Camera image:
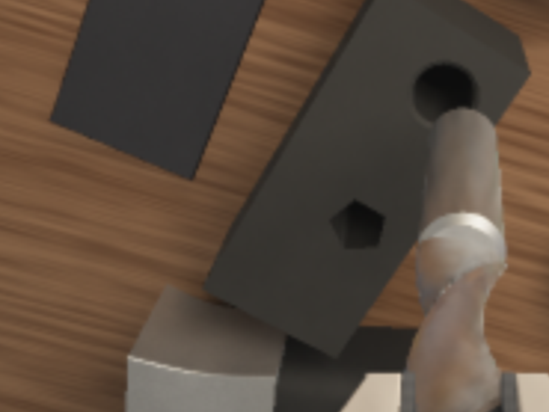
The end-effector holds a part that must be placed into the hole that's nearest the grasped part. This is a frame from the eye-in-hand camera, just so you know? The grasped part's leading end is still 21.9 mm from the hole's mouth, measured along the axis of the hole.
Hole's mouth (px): (443, 96)
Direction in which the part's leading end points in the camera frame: [0.01, -0.43, 0.90]

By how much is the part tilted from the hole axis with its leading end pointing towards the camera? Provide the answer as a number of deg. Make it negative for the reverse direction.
0

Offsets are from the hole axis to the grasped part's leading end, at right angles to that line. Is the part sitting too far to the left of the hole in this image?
No

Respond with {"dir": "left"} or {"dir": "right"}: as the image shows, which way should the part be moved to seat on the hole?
{"dir": "left"}
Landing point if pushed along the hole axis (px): (460, 104)

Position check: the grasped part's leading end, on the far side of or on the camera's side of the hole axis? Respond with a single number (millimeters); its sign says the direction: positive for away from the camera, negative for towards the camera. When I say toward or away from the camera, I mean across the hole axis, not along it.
1.9

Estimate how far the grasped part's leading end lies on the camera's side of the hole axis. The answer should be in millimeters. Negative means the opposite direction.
-1.9
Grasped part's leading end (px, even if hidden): (462, 138)
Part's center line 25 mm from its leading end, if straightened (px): (466, 188)
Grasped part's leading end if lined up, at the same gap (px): (444, 130)
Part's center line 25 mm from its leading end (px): (462, 188)

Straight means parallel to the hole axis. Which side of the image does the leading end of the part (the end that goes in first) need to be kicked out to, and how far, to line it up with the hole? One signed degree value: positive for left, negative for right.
2°
